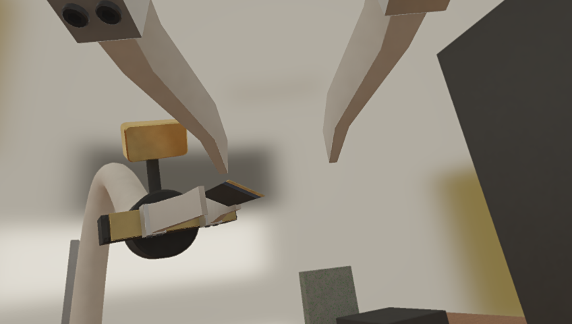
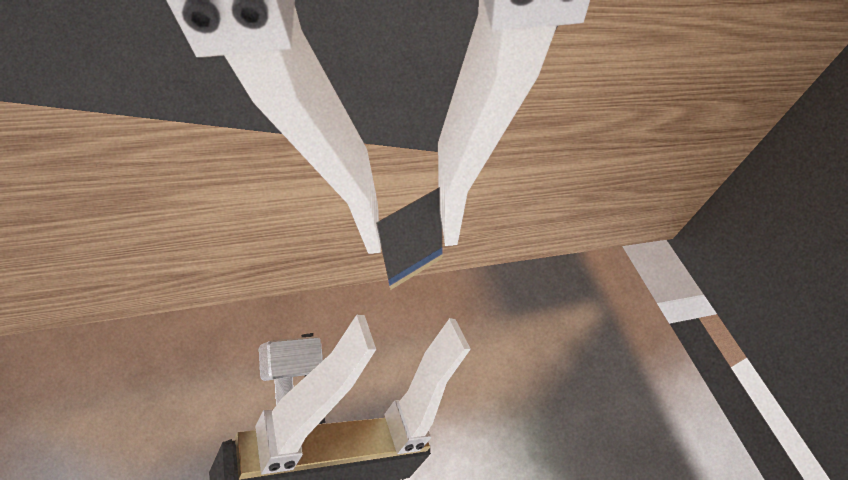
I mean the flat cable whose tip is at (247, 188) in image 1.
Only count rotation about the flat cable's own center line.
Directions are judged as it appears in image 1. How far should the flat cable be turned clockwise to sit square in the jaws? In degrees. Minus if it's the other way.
-27.9

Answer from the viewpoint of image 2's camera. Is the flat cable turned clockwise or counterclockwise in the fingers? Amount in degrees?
Counterclockwise, 27.9 degrees

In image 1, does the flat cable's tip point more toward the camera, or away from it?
Toward

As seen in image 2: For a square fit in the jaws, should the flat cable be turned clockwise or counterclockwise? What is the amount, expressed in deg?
Clockwise, 27.9 degrees
